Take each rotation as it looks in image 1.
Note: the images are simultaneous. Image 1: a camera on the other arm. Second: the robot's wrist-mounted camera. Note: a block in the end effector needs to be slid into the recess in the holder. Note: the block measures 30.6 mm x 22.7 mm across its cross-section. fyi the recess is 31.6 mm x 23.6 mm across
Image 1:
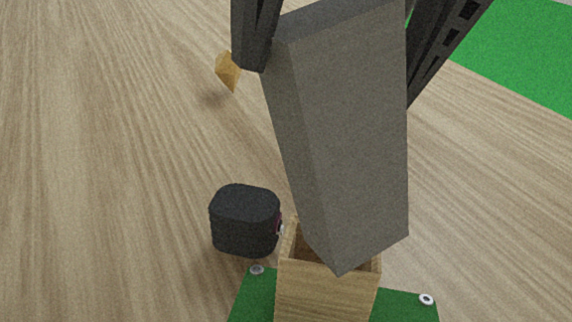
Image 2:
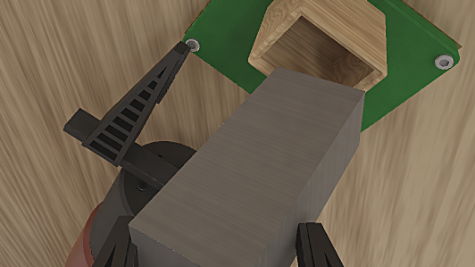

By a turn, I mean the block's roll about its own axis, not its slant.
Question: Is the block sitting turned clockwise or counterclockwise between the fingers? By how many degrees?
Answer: 6 degrees counterclockwise
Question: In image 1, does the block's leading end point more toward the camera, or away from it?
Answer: away
